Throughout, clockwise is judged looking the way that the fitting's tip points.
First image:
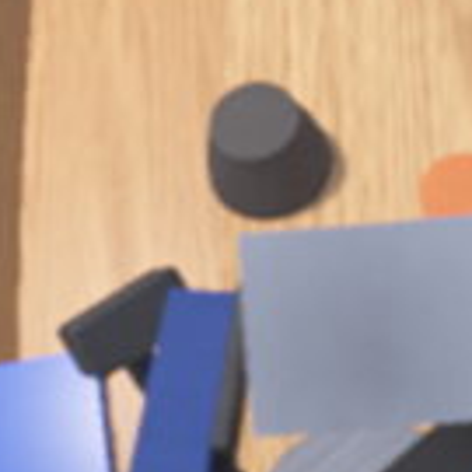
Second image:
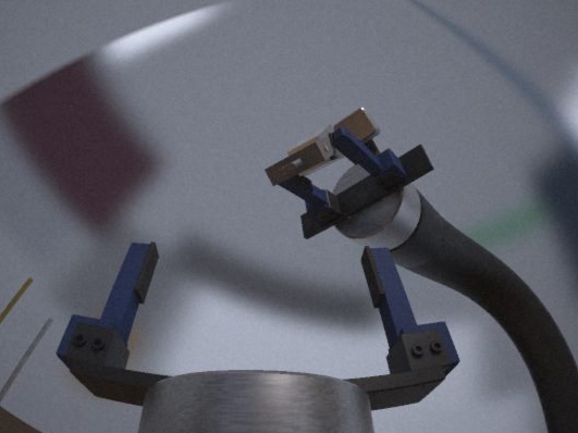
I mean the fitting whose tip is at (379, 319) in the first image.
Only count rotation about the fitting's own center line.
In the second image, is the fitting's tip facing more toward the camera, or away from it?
Toward
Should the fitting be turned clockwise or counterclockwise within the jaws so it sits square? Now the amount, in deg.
6 deg clockwise
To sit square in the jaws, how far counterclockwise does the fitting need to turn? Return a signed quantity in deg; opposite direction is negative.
-6
